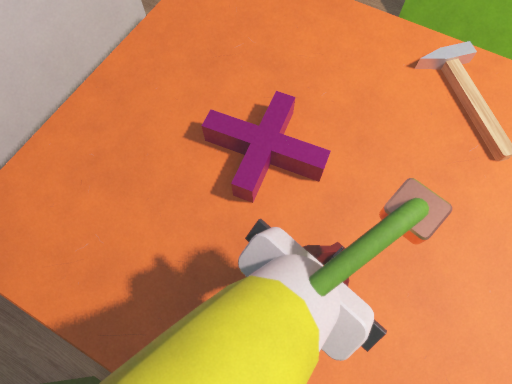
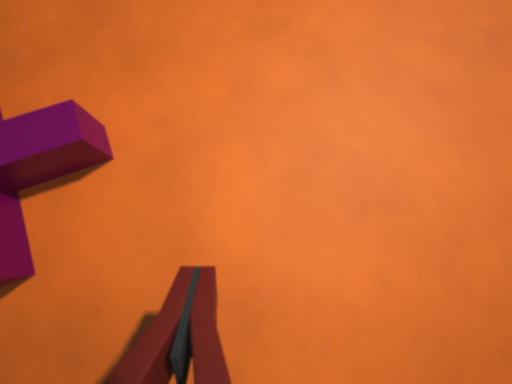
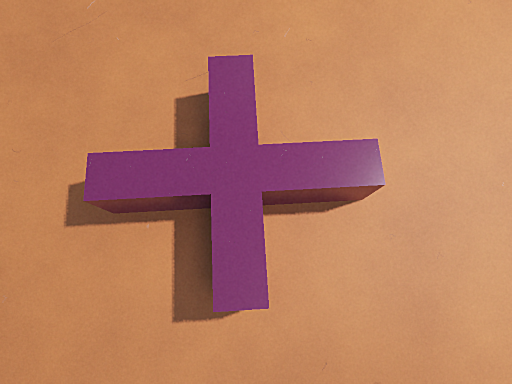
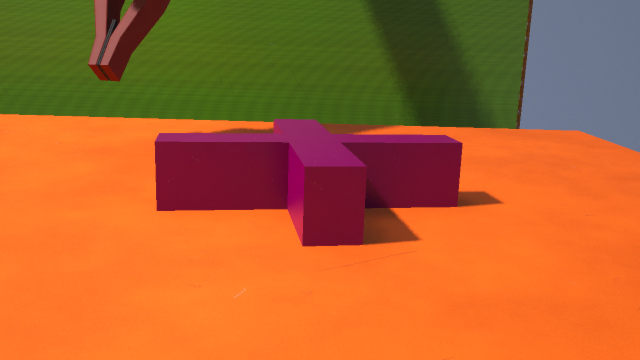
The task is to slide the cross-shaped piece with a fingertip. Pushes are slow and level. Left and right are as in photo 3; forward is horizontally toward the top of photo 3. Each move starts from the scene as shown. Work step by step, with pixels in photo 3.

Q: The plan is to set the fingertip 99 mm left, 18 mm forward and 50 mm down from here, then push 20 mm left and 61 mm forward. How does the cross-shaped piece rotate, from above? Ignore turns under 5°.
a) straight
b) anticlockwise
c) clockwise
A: Center of mass: (236, 178)
Path: (284, 329) to (248, 217)
The line of the push goes through the center of mass.
The fingertip meets that side 76° from head-on, so it slides along it, and the force ends up left of the center of mass.
That turns it clockwise.
Answer: c

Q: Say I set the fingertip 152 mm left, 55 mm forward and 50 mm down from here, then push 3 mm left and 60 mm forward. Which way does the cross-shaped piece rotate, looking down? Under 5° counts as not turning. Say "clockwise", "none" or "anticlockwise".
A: Center of mass: (236, 178)
Path: (190, 259) to (189, 160)
Looking along the push, its line passes 29 mm left of the center of mass.
Pushing on the left turns it clockwise.
Answer: clockwise
